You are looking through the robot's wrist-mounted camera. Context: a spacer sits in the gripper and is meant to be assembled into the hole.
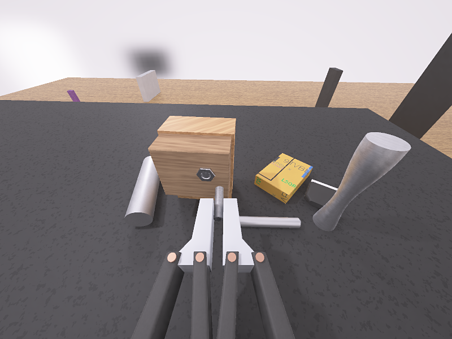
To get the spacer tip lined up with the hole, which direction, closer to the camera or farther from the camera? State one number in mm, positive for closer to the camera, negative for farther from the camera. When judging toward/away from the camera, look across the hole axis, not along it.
0.7
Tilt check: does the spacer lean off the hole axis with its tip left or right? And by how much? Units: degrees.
6° left
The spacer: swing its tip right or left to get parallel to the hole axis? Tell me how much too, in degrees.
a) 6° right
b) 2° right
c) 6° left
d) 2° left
a
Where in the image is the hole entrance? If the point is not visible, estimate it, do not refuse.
x=205, y=175
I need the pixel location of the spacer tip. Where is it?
x=219, y=188
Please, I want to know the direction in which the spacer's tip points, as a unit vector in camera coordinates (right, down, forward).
[0.00, -0.73, 0.69]
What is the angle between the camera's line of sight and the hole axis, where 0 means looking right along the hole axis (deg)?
45
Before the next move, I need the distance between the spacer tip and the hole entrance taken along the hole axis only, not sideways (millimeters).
11.3
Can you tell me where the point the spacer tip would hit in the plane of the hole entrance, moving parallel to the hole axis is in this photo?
x=221, y=179
